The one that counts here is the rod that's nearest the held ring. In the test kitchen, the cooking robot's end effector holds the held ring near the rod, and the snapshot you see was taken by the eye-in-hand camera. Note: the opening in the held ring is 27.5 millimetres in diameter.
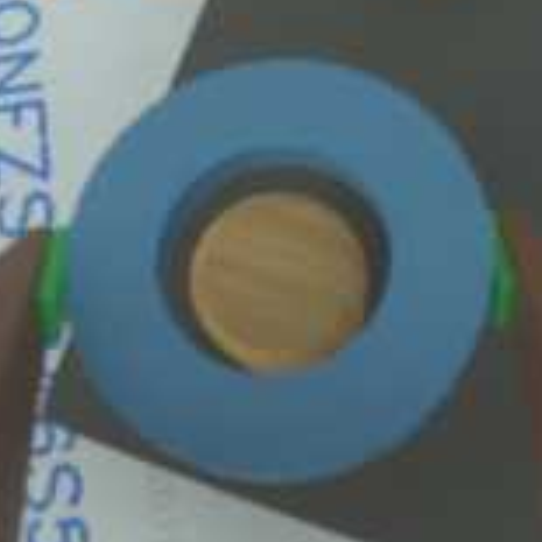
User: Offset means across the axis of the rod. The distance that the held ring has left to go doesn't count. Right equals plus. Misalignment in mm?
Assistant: 2 mm

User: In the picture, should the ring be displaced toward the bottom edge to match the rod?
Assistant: No

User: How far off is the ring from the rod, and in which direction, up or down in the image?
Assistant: 3 mm down

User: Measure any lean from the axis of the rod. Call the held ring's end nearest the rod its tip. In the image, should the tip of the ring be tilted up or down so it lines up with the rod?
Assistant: up

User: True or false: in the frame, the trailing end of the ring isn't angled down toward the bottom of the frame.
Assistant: True
